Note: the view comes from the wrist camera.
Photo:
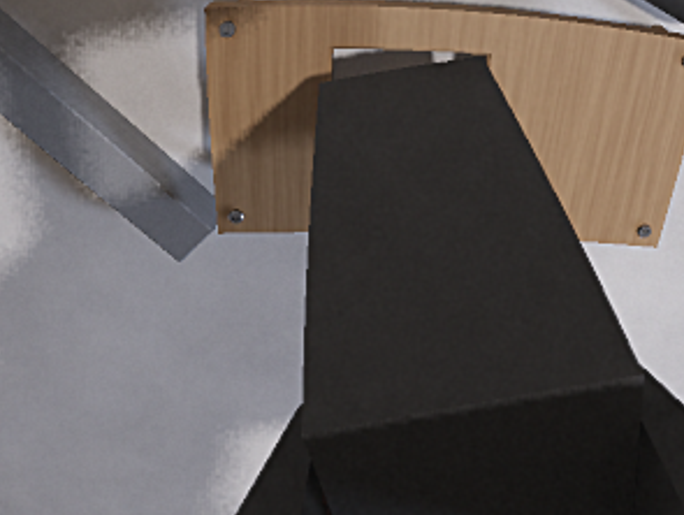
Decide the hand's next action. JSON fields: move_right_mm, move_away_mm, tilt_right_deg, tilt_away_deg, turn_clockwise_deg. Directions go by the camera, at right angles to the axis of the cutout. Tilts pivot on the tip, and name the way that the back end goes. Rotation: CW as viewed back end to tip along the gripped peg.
{"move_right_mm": -1.4, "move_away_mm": 0.1, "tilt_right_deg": -3, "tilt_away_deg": 0, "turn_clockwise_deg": 12}

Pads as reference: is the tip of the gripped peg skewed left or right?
left
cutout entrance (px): (404, 120)
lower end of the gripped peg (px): (411, 139)
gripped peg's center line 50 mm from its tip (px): (433, 246)
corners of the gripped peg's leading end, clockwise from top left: (319, 83), (482, 56), (495, 194), (348, 219)
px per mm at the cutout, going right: 4.0
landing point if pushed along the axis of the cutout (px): (410, 119)
